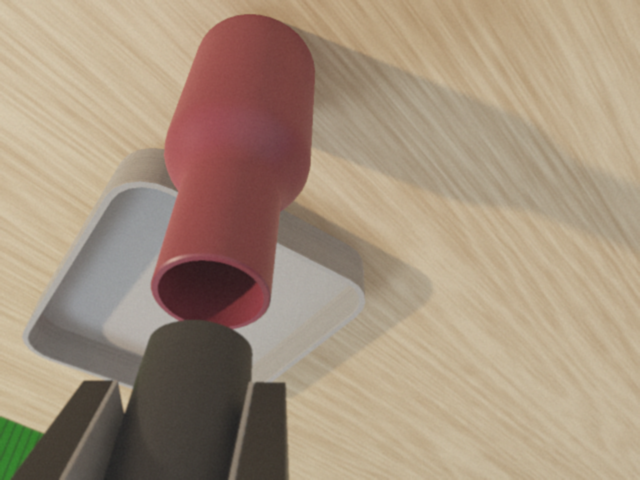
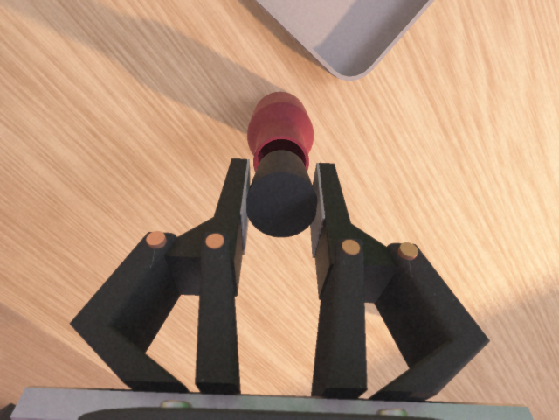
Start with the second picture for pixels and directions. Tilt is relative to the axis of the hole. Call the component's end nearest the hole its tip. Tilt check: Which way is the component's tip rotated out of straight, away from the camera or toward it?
The tip is rotated 1.5° away from the camera.

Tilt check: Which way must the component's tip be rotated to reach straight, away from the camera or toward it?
The tip must be rotated 1.5° toward the camera.

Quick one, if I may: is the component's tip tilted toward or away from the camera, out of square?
Away
